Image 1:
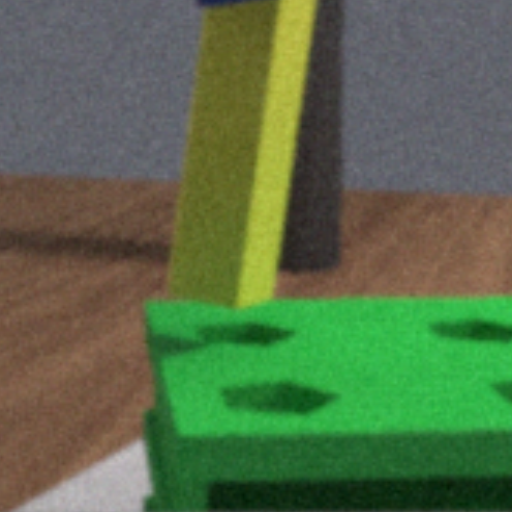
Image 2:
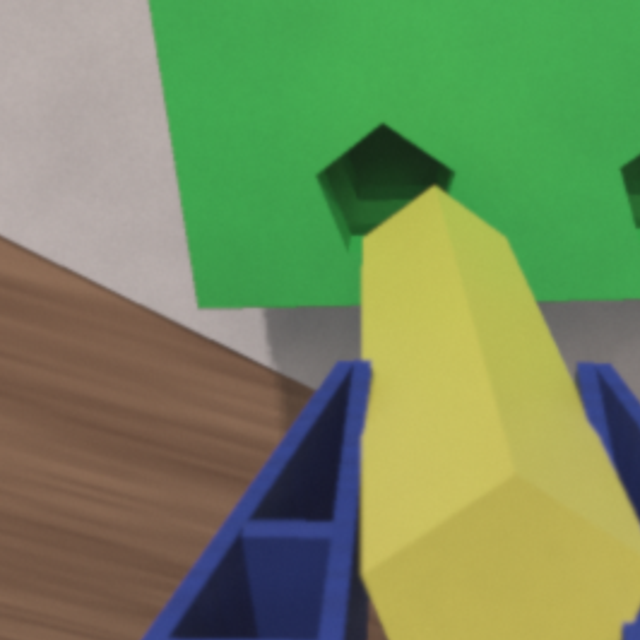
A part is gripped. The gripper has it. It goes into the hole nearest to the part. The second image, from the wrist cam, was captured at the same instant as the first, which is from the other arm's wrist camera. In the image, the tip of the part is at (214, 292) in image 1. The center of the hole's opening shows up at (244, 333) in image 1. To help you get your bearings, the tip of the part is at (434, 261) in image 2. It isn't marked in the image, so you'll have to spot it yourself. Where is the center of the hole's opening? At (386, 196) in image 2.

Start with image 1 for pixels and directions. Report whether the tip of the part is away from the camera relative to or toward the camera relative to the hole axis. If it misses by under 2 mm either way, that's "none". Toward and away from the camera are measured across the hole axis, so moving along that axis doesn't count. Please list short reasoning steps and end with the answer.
Image 1: tip at (214, 292), hole at (244, 333)
Image 2: tip at (434, 261), hole at (386, 196)
Let g be the gap along the axis, d the offset away from image 1's camera, and s the offset to the right in image 1
s ≈ -5.9 mm
In image 1 it looks 7.8 mm out along the axis: 0.97 g + 0.23 d = 7.8
In image 2 it looks 8.3 mm across the axis (right is positive): -1.0 d - 0.07 s = 8.3
Solving: g = 9.9 mm, d = -7.9 mm
=> toward

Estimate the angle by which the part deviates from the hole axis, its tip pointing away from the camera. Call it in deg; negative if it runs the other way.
3

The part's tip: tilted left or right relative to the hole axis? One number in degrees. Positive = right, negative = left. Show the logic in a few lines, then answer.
Tip at (214, 292)
50 mm back along its center line: (251, 34)
If it were straight, that would be at (217, 30)
The difference has a component of 33.6 px right
At about 5.31 px/mm, that's 33.6 / 5.31 = 6.3 mm
Its rear end leans asin(6.3 / 50) = 7° that way, so its tip points left
=> -7
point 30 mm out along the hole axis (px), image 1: (246, 183)
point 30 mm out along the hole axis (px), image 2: (376, 273)
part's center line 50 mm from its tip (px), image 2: (461, 385)
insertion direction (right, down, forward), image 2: [0.01, -0.55, 0.84]
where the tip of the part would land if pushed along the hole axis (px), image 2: (434, 236)
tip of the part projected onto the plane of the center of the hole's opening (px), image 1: (214, 342)

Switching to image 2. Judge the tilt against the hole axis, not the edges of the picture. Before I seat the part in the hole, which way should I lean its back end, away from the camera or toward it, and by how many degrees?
Away from the camera, by 7 degrees.

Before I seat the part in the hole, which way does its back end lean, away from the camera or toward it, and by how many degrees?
Toward the camera, by 7 degrees.
